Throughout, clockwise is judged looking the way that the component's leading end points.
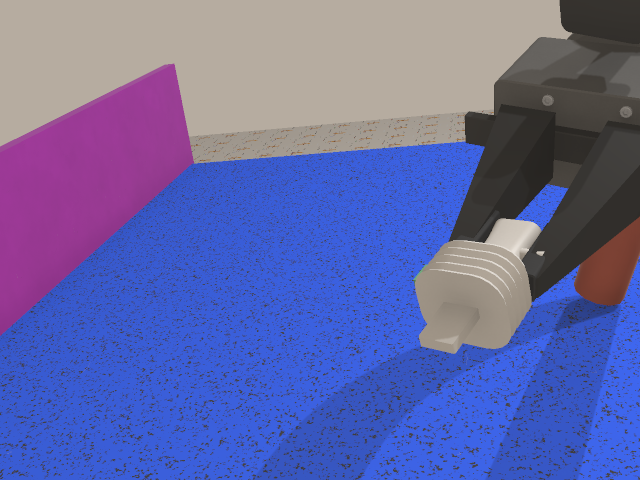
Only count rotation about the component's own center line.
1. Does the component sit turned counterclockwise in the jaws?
no

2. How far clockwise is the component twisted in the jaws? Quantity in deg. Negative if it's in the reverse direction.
8
